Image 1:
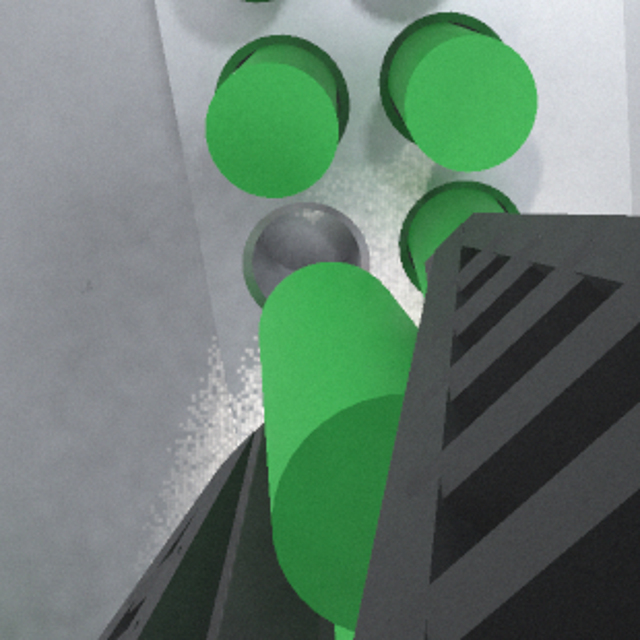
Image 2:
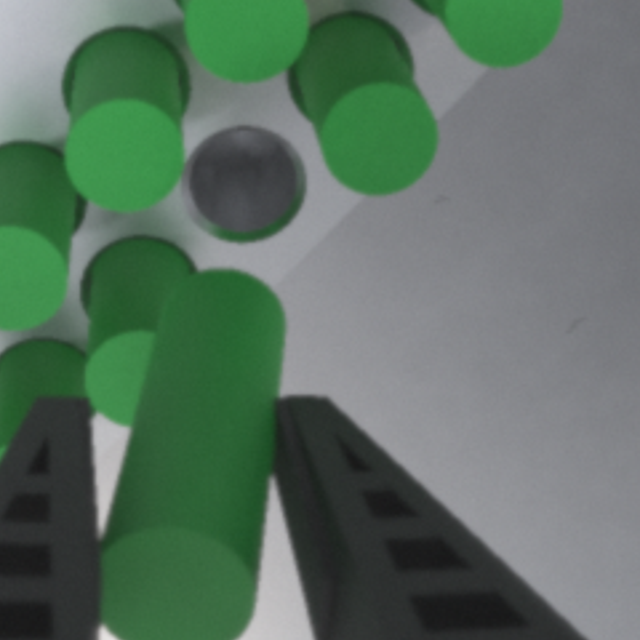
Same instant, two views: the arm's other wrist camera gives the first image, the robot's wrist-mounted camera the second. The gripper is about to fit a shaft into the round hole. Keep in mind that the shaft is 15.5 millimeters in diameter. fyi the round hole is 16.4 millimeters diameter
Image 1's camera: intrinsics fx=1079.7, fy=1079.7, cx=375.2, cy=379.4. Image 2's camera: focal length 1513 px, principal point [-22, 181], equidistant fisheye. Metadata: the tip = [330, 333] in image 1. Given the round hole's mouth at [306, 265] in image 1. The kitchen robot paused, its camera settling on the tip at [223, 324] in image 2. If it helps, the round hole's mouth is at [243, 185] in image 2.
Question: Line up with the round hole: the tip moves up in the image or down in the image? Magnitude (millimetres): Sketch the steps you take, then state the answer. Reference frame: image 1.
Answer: Tip at [330, 333], round hole at [306, 265]
Gap along the axis ≈ 45.6 mm
Pushed straight in, it lands at [330, 238]
Its miss has a component of 26.9 px up in the image
Scale that way ≈ 6.61 px/mm
Offset = 26.9 / 6.61 = 4.1 mm
=> Down, 4.1 mm
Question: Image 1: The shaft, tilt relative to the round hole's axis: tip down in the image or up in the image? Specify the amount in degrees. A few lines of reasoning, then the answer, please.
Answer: Tip at [330, 333]
30 mm back along its center line: [359, 408]
If it were straight, that would be at [331, 445]
The difference has a component of 35.3 px up in the image
At about 11.32 px/mm, that's 35.3 / 11.32 = 3.1 mm
Its tail end leans asin(3.1 / 30) = 6° that way, so its tip points down in the image
=> Down, 6°
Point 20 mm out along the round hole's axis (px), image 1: [303, 303]
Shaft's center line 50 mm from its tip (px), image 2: [177, 569]
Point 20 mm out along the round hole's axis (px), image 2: [253, 239]
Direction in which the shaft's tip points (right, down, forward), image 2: [0.23, -0.38, 0.90]
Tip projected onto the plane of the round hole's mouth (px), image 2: [207, 185]
